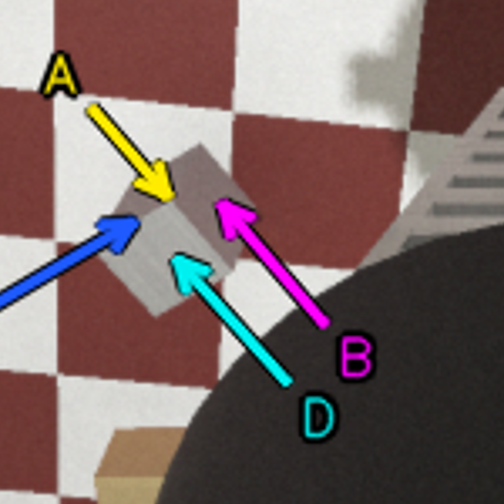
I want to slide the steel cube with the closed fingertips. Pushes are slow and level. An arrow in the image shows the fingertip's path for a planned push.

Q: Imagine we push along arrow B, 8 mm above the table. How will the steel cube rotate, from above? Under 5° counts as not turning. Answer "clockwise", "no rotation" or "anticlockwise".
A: anticlockwise
